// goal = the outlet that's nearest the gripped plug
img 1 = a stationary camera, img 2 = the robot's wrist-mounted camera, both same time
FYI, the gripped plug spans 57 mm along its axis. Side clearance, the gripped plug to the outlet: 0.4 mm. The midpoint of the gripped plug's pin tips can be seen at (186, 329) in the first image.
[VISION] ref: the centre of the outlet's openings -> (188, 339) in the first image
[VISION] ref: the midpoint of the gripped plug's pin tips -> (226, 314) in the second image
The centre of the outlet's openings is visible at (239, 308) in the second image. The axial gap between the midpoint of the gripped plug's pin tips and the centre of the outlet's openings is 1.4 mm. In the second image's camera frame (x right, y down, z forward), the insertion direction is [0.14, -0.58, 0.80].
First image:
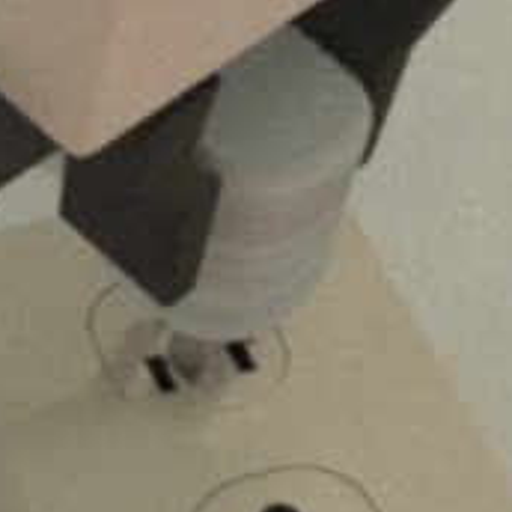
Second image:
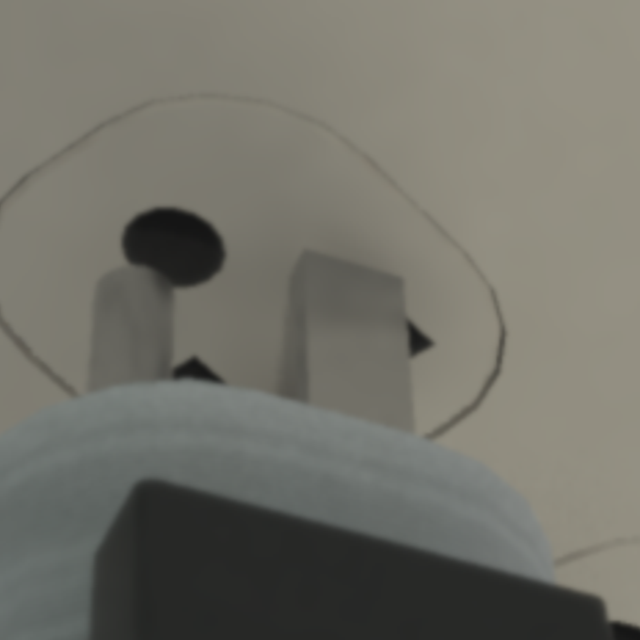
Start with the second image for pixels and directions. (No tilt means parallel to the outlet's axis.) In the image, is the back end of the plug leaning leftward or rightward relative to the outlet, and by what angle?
Rightward, 9°

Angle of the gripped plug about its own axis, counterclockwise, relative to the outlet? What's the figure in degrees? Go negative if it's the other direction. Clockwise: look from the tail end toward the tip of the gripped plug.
25

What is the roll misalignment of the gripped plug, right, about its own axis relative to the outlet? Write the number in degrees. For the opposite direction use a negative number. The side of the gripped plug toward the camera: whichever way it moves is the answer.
-25
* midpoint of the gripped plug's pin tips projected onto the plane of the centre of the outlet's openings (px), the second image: (230, 299)
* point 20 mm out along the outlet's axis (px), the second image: (186, 561)
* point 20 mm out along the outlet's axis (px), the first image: (194, 248)
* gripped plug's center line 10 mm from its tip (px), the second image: (226, 442)

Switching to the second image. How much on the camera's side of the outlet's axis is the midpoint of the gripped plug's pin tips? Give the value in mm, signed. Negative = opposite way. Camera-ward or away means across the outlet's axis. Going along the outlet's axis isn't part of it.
1
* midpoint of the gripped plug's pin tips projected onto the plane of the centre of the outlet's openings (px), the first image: (186, 335)

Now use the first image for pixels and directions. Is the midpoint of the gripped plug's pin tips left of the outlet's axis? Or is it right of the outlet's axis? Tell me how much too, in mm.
0 mm
